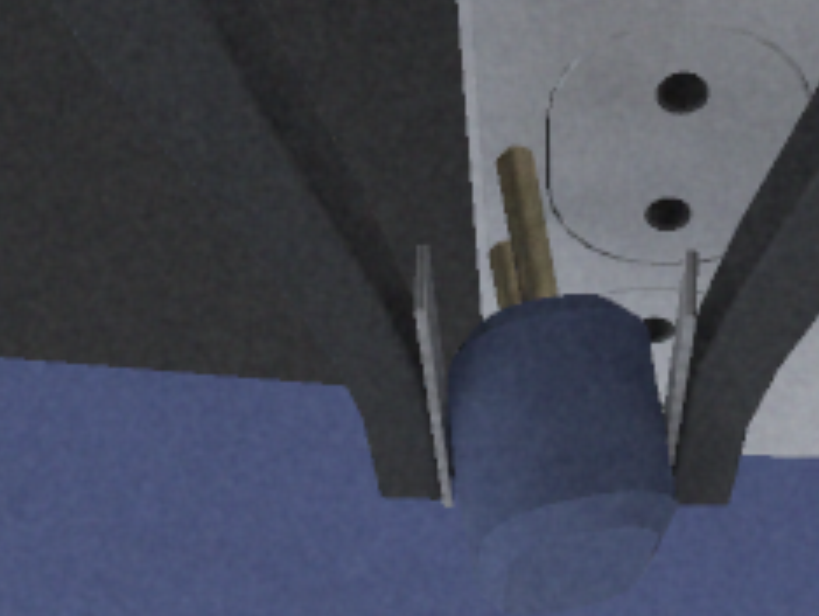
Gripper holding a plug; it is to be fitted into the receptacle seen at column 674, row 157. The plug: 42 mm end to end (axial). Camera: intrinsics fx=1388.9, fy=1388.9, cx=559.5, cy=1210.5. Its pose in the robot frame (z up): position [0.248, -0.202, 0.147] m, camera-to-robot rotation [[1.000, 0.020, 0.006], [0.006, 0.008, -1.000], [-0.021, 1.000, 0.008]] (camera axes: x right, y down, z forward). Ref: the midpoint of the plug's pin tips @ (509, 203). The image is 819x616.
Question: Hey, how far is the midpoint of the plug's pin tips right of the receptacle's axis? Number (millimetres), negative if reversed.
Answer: -19.5

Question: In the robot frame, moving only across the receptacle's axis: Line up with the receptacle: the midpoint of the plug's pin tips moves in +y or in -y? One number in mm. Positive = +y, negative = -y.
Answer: 0.0

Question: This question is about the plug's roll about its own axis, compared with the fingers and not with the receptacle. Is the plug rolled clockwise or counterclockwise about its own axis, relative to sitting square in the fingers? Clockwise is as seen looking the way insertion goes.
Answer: Clockwise

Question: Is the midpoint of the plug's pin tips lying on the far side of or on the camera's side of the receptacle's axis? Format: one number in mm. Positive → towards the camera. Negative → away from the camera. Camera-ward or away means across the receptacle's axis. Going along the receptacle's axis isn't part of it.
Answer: 0.3

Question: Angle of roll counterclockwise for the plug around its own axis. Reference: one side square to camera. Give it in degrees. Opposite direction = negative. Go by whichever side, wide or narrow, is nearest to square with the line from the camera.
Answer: -9

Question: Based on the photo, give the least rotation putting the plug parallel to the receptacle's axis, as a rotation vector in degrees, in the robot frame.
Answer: [-9, -12, 0]

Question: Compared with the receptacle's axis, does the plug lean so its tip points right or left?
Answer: Left

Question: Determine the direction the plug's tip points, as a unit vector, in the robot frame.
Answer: [-0.21, 0.15, -0.97]

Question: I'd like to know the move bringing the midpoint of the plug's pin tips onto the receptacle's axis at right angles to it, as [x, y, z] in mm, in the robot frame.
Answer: [19.5, 0.0, 0.0]

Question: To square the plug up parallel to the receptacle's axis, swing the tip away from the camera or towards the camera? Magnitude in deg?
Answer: 9° away

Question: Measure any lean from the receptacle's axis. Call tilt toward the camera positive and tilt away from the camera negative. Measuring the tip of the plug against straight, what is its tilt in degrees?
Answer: +9°

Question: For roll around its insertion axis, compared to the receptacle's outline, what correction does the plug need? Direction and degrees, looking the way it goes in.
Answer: Counterclockwise 4°

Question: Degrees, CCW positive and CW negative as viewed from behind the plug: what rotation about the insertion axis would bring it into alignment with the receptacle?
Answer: 4°

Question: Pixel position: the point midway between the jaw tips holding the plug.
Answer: (555, 483)

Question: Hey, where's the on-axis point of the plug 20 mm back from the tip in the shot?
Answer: (541, 383)

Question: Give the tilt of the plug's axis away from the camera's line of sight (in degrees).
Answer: 63

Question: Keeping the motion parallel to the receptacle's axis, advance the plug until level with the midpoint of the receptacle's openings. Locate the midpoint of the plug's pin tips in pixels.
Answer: (510, 153)

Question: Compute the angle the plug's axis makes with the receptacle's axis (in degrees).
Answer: 15
